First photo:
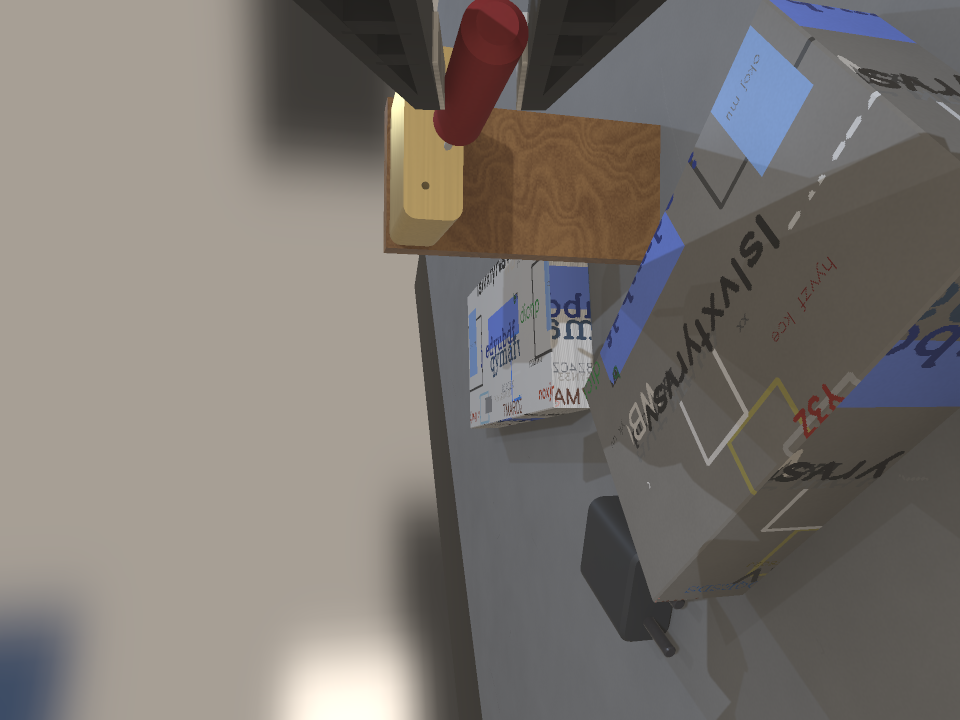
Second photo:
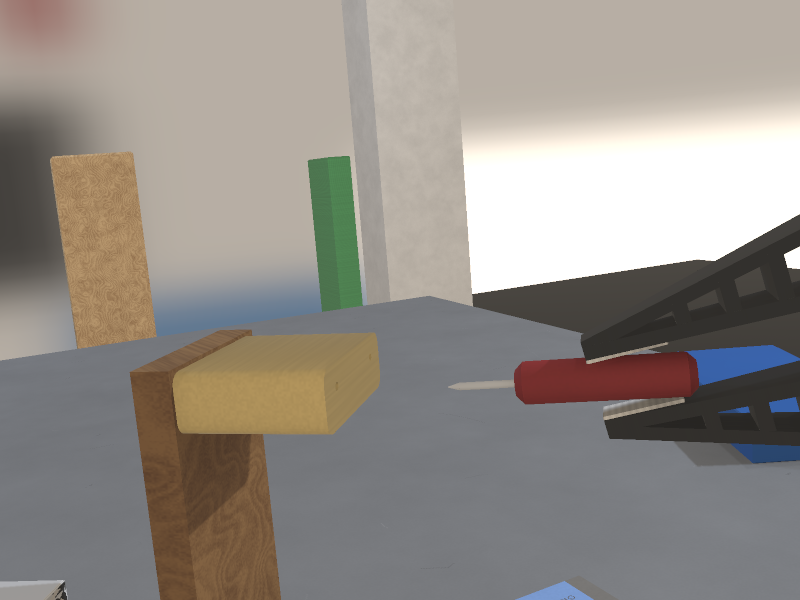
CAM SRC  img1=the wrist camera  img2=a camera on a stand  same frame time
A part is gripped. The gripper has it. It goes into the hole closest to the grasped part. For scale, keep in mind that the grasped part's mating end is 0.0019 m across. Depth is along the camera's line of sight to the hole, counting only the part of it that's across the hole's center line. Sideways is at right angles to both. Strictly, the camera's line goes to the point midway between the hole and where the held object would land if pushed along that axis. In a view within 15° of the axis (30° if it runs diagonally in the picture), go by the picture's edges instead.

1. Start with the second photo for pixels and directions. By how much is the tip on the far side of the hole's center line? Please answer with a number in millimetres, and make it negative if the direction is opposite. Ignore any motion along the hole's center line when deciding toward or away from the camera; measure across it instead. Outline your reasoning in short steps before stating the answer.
The second photo: tip at (448, 387), hole at (336, 386)
The first photo: tip at (446, 150), hole at (425, 185)
Let g be the gap along the axis, d the offset away from the second photo's camera, and s the offset downward in the second photo
s ≈ 0.4 mm
In the second photo it looks 28.0 mm out along the axis: 0.95 g + 0.33 d = 28.0
In the first photo it looks 9.7 mm out along the axis: 0.3 g + 0.93 d + 0.19 s = 9.7
Solving: g = 29.1 mm, d = 0.9 mm
Final answer: 0.9
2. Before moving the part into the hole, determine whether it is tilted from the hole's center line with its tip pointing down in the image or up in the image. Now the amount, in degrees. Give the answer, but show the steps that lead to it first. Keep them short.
Tip at (448, 387)
50 mm back along its center line: (655, 375)
If it were straight, that would be at (656, 385)
The difference has a component of 9.5 px up in the image
At about 4.26 px/mm, that's 9.5 / 4.26 = 2.2 mm
Its rear end leans asin(2.2 / 50) = 3° that way, so its tip points down in the image
Final answer: down, 3 deg
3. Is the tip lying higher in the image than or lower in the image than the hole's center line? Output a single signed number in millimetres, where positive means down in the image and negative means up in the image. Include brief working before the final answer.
Tip at (448, 387), hole at (336, 386)
Gap along the axis ≈ 29.3 mm
Pushed straight in, it lands at (338, 388)
Its miss has a component of 1.7 px down in the image
Scale that way ≈ 3.85 px/mm
Offset = 1.7 / 3.85 = 0.4 mm
Final answer: 0.4
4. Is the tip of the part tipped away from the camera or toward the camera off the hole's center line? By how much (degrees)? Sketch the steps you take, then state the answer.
If it were straight, the part would be seen about 79° from end-on
It's seen about 78° from end-on
Its rear end leans 79 - 78 = 1° toward the camera, so its tip points away from the camera
Final answer: away, 1 deg
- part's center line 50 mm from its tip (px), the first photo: (486, 52)
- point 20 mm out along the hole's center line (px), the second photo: (411, 385)
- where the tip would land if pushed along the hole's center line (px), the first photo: (427, 183)
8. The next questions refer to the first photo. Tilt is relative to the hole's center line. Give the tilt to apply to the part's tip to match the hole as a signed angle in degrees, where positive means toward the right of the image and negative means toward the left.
-2°
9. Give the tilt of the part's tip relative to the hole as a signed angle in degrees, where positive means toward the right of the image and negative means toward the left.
+2°
